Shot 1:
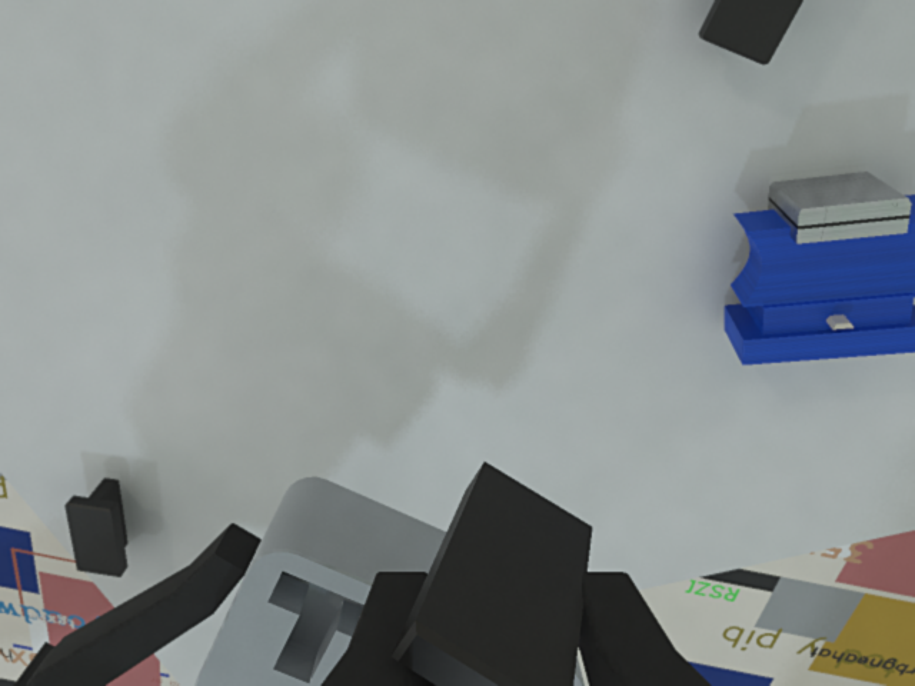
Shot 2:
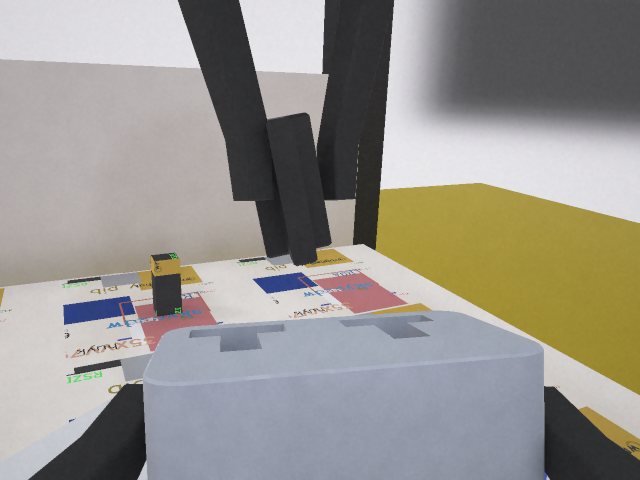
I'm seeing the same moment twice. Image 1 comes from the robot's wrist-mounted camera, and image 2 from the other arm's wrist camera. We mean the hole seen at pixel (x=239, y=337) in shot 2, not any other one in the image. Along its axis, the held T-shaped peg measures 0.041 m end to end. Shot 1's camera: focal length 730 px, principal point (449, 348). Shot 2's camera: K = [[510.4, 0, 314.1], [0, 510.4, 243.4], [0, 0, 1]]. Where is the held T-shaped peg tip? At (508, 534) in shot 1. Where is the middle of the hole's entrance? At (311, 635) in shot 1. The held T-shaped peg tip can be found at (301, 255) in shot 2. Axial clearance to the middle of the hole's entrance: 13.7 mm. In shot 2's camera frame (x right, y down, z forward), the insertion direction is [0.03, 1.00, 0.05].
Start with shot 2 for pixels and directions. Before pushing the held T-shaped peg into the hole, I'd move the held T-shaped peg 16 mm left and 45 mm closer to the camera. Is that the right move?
No. Tilt the held T-shaped peg's tail end 9° right and 12° farther from the camera, pivoting on its tip. Twist it 3° counterclockwise, as seen from its tail end. Then make that move, and guide it straight in.
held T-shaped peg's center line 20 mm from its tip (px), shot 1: (485, 610)
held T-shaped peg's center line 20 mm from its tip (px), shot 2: (289, 191)
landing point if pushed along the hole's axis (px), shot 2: (303, 300)
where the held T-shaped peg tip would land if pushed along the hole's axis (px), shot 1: (503, 497)
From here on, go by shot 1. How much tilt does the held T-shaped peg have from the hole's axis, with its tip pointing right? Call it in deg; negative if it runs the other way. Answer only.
+13
